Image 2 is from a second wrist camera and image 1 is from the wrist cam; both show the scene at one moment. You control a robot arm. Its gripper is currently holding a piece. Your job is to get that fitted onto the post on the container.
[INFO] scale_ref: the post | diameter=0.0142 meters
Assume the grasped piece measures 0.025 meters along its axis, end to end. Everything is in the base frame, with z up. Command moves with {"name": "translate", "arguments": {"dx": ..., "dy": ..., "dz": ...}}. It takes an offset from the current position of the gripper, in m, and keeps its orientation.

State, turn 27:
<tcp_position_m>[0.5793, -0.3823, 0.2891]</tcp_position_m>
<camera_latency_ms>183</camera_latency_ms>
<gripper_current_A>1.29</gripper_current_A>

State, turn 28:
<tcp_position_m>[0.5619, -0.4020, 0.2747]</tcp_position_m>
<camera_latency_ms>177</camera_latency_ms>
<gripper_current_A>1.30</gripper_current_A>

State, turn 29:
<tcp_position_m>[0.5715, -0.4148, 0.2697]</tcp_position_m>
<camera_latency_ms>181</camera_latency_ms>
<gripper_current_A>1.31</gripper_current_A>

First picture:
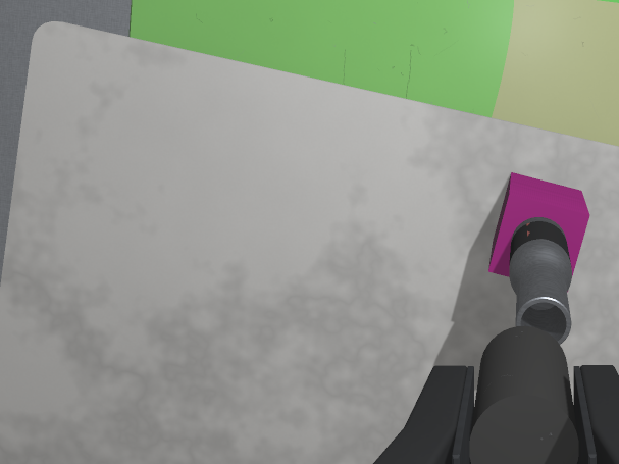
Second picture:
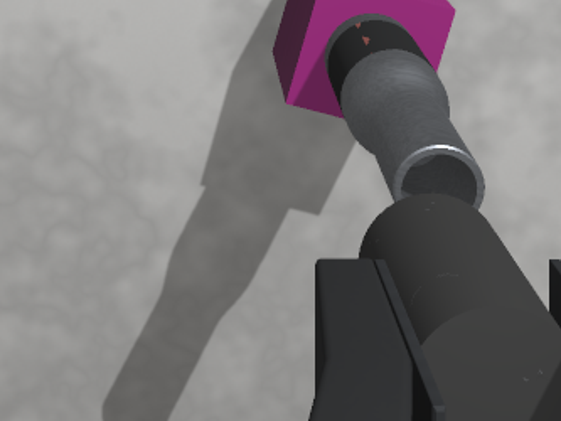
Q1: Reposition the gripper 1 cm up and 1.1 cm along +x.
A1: {"name": "translate", "arguments": {"dx": 0.0110, "dy": 0.0000, "dz": 0.0100}}
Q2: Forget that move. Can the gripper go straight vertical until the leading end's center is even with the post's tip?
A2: {"name": "translate", "arguments": {"dx": 0.0000, "dy": 0.0000, "dz": -0.0124}}
